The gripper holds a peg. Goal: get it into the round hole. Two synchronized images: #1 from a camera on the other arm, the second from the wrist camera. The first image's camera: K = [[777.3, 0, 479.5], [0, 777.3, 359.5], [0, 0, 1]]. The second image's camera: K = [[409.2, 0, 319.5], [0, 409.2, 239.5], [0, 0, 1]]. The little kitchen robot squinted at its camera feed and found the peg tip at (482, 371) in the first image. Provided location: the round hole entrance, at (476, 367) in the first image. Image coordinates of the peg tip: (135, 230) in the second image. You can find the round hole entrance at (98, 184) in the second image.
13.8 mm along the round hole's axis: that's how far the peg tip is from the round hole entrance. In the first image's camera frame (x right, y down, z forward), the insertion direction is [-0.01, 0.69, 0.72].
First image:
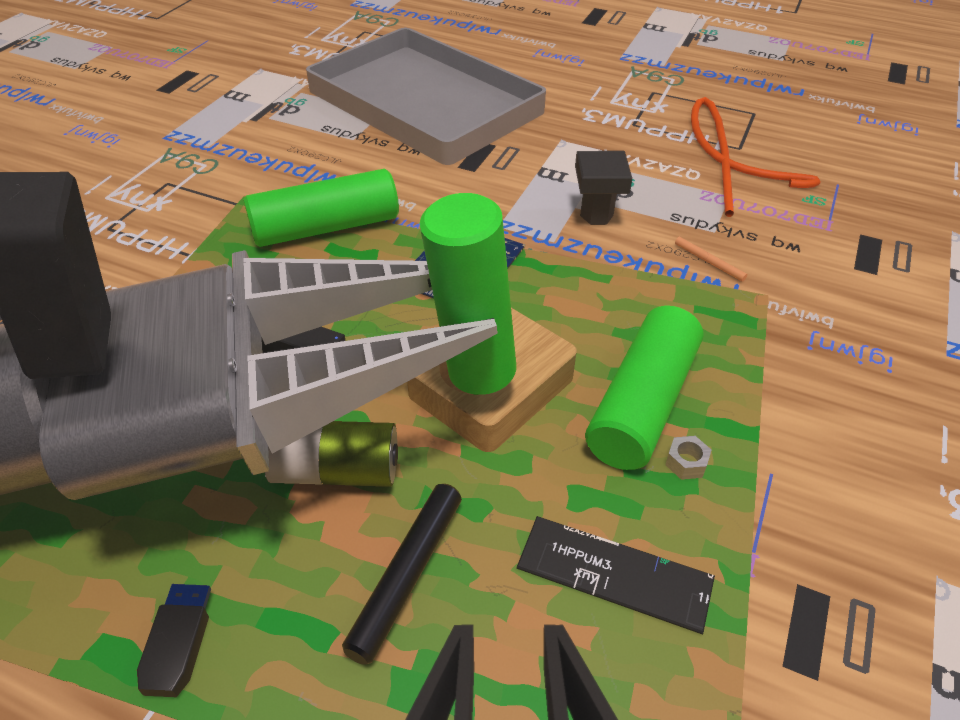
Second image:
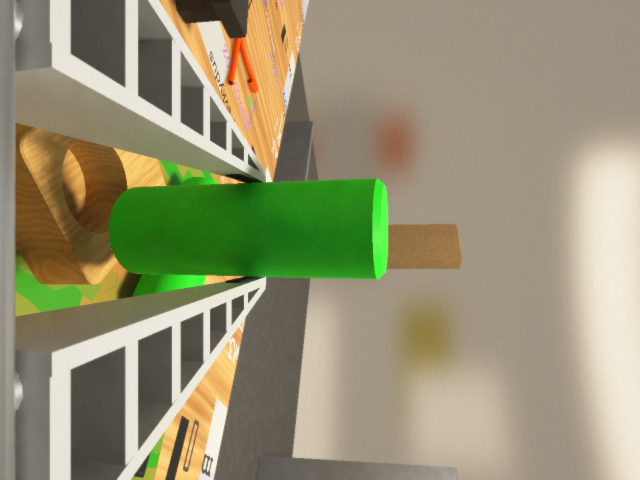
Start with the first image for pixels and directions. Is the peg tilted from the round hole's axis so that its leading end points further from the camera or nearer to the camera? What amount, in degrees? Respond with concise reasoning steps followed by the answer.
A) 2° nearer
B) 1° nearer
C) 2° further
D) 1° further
If it were straight, the peg would be seen about 43° from end-on
It's seen about 41° from end-on
Its tail end leans 43 - 41 = 2° nearer to the camera, so its leading end points further from the camera
Final answer: C
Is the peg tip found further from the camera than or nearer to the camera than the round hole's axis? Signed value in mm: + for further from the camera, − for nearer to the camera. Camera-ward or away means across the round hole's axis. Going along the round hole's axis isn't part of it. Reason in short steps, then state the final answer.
The first image: leading end at (482, 371), round hole at (476, 367)
The second image: leading end at (135, 230), round hole at (98, 184)
Let g be the gap along the axis, d the offset away from the first image's camera, and s the offset to the right in the first image
s ≈ 2.8 mm
In the first image it looks -1.7 mm out along the axis: 0.69 g + 0.73 d = -1.7
In the second image it looks 15.2 mm across the axis (down is positive): -0.93 d + 0.38 s = 15.2
Solving: g = 13.6 mm, d = -15.2 mm
Final answer: -15.2
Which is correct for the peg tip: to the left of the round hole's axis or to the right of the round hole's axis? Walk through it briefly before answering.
Leading end at (482, 371), round hole at (476, 367)
Gap along the axis ≈ 13.8 mm
Pushed straight in, it lands at (482, 393)
Its miss has a component of 6.5 px to the right
Scale that way ≈ 2.29 px/mm
Offset = 6.5 / 2.29 = 2.8 mm
Final answer: right
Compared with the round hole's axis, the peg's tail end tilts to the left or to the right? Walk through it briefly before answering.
Leading end at (482, 371)
50 mm back along its center line: (470, 282)
If it were straight, that would be at (484, 279)
The difference has a component of 14.1 px to the left
At about 2.7 px/mm, that's 14.1 / 2.7 = 5.2 mm
Its tail end leans asin(5.2 / 50) = 6° that way, so its leading end points to the right
Final answer: left
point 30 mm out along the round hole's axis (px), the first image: (476, 317)
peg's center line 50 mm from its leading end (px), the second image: (279, 229)
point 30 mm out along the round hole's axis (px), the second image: (183, 182)
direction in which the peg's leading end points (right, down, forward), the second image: [-0.97, 0.00, 0.24]
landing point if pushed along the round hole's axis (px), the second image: (97, 231)
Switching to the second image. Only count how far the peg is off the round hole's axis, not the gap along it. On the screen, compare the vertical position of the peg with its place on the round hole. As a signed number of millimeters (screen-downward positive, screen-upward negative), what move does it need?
-15.4 mm
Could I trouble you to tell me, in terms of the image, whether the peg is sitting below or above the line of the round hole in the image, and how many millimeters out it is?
Below, 15.4 mm
